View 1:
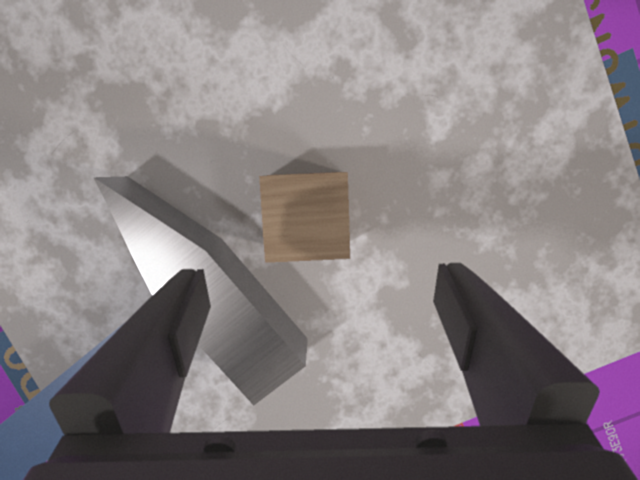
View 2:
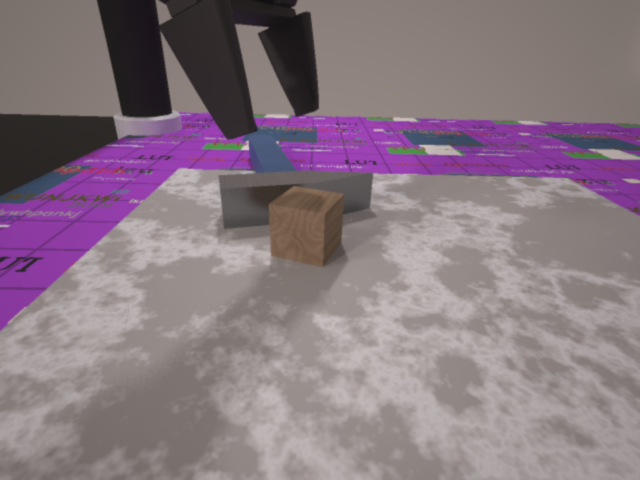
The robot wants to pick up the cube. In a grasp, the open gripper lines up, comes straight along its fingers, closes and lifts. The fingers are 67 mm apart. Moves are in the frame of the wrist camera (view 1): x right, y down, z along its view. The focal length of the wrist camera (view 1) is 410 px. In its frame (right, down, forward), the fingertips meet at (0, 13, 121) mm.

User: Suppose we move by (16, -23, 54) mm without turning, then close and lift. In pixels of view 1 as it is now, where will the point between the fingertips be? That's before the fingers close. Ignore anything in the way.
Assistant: (358, 217)

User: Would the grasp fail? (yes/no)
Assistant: yes

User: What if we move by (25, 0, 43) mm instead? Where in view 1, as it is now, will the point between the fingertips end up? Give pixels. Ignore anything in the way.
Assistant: (384, 273)

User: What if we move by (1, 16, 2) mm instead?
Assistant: (323, 335)

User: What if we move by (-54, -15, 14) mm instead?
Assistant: (157, 233)

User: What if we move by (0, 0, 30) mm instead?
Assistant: (321, 276)

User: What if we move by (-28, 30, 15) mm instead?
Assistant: (236, 370)

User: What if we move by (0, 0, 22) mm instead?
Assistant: (321, 278)

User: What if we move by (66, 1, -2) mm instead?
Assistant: (548, 290)

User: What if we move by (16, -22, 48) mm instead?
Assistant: (359, 217)
